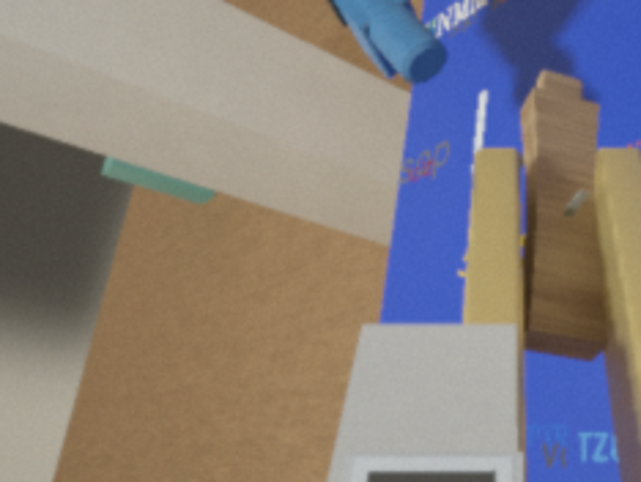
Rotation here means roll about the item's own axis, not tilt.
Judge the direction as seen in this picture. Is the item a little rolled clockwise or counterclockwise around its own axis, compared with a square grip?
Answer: Clockwise

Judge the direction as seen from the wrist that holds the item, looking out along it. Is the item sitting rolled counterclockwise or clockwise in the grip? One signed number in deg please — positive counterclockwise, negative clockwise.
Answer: -19

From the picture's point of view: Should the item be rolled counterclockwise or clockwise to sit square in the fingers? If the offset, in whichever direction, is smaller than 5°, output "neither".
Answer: Counterclockwise

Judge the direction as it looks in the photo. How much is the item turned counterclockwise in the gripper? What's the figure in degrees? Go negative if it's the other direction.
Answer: -19
